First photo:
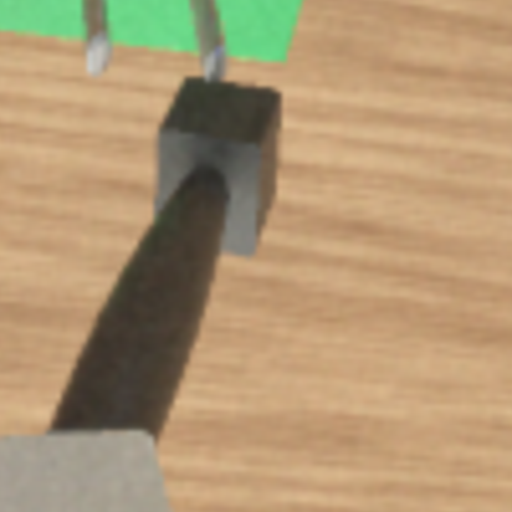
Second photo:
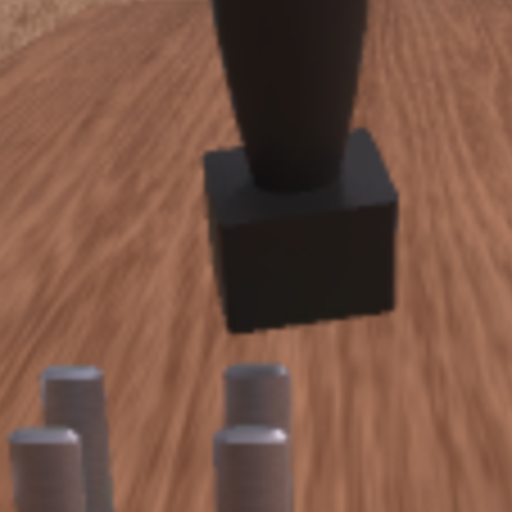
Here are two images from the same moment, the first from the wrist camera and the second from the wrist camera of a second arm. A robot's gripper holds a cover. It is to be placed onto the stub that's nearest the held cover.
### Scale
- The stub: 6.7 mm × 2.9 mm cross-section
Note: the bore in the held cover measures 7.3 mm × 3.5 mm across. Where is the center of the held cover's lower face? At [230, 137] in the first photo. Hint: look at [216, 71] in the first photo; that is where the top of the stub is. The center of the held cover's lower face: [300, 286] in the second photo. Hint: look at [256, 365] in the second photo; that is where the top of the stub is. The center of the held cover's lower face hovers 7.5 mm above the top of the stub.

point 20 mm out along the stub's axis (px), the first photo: [236, 170]
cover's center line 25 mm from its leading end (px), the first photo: [179, 254]
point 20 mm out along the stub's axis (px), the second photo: [250, 165]
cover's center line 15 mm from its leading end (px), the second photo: [295, 155]
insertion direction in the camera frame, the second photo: [0.07, 0.93, 0.36]
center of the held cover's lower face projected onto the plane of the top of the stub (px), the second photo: [301, 358]
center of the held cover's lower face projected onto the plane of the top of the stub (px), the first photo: [223, 101]

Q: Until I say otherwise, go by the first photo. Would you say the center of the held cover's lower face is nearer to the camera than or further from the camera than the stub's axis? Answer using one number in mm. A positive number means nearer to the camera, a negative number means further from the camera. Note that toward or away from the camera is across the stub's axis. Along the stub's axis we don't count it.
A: -4.7

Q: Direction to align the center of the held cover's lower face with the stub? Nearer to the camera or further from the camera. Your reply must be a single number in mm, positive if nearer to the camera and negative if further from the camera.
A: 4.7

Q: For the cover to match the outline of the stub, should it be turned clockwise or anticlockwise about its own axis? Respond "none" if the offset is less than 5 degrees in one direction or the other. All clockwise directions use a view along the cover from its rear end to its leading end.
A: clockwise

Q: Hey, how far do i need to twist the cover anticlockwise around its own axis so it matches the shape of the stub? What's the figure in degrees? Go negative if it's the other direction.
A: -11

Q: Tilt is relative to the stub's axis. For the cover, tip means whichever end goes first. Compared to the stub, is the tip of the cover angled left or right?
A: Right.

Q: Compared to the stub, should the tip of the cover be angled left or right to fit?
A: Left.

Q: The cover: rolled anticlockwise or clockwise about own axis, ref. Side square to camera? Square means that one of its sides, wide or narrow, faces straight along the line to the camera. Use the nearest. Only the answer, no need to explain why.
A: anticlockwise

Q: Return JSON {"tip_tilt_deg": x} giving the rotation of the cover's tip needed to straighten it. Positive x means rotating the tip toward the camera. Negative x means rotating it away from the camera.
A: {"tip_tilt_deg": 8}

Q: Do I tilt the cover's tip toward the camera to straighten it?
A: Yes.

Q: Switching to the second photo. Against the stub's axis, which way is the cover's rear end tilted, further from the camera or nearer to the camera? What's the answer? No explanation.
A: nearer

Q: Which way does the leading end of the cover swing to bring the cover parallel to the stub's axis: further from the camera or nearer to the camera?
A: nearer
